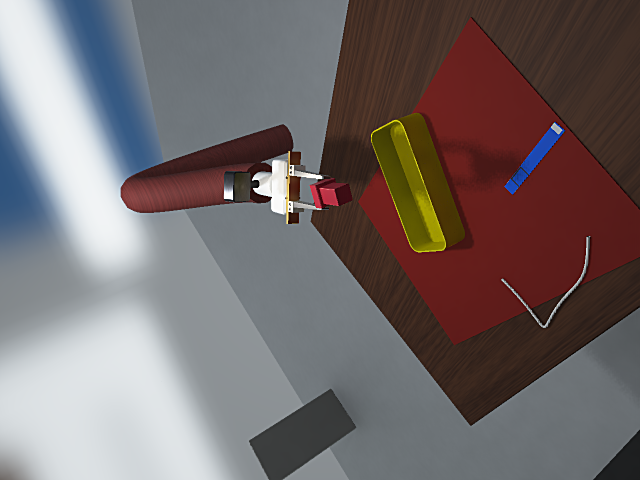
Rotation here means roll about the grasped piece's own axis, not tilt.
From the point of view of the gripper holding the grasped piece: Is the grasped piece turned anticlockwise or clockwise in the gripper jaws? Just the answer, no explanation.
clockwise
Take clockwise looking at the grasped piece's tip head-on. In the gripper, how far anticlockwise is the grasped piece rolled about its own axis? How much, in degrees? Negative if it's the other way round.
19
